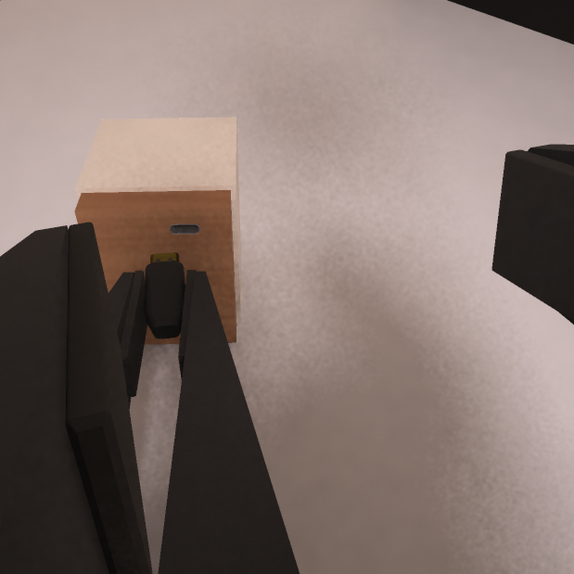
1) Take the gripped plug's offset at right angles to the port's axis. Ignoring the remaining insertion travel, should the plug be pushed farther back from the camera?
No.
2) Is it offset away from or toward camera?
Away
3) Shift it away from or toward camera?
Toward
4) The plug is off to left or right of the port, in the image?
Left
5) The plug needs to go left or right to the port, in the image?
Right
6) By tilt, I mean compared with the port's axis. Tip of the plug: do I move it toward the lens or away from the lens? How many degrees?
Toward the lens, 2°
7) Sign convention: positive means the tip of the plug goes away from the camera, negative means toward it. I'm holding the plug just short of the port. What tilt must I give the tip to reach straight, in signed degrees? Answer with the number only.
-2
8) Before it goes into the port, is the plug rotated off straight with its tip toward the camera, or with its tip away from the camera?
It's rotated with its tip away from the camera.
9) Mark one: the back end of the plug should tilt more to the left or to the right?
left
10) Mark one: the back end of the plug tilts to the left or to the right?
right
